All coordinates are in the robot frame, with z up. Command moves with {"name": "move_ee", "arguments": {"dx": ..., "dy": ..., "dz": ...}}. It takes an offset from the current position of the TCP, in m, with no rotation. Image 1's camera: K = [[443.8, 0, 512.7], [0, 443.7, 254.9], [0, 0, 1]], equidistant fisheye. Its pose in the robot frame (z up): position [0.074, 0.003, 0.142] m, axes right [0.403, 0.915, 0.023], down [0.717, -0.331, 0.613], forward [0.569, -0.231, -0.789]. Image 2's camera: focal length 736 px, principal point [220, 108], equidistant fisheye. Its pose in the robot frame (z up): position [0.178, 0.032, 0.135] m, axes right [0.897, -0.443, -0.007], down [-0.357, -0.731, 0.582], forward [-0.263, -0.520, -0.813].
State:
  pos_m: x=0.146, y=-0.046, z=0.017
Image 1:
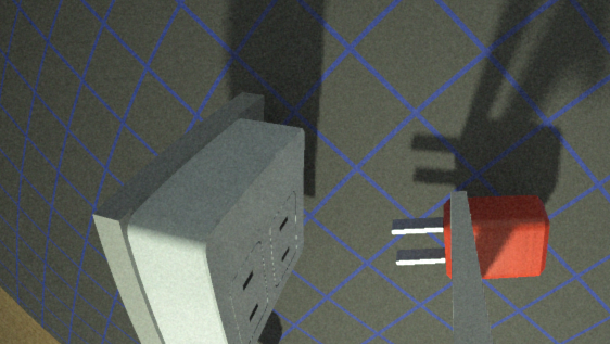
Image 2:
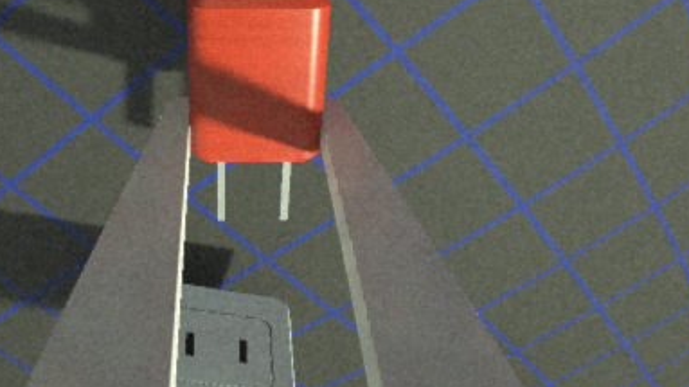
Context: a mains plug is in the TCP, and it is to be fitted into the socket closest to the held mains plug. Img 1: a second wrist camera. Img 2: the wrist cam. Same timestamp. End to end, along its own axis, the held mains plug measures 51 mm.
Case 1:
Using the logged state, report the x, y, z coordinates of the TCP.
x=0.146, y=-0.046, z=0.017
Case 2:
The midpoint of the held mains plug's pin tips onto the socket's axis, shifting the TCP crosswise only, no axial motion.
{"name": "move_ee", "arguments": {"dx": 0.001, "dy": 0.000, "dz": 0.009}}
